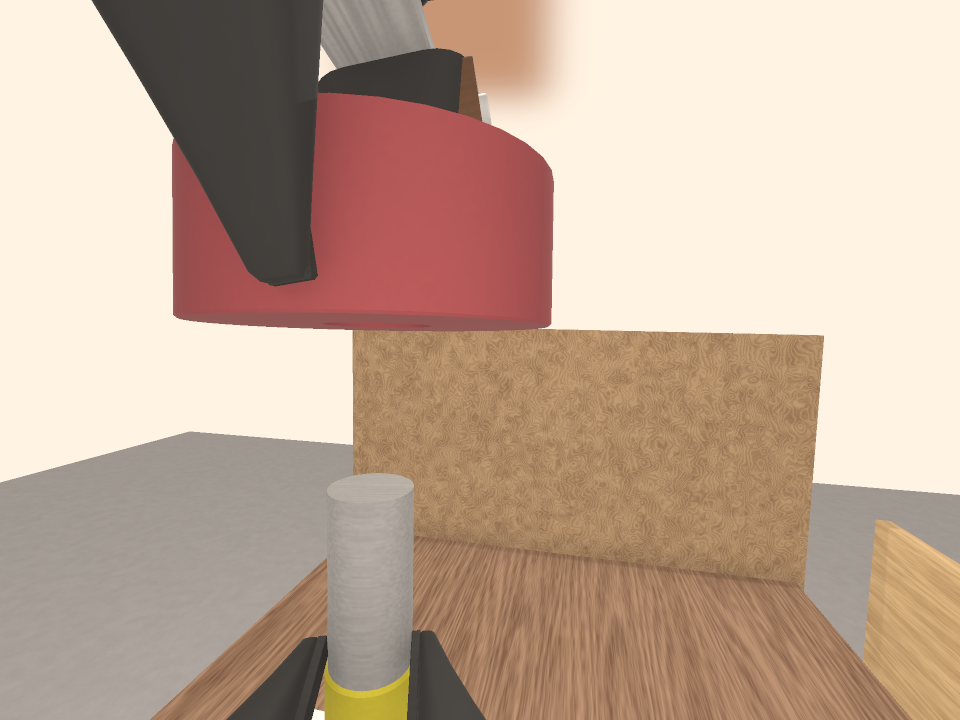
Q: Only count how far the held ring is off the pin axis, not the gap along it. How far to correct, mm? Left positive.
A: 1.0 mm

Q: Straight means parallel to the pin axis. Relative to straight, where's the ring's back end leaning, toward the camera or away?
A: It's leaning away from the camera.

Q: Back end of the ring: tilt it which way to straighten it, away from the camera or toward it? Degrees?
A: Toward the camera, 3°

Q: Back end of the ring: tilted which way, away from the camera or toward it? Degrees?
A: Away from the camera, 3°

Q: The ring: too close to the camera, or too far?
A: Too close

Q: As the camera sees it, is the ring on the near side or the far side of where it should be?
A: the near side

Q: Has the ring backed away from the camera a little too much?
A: No
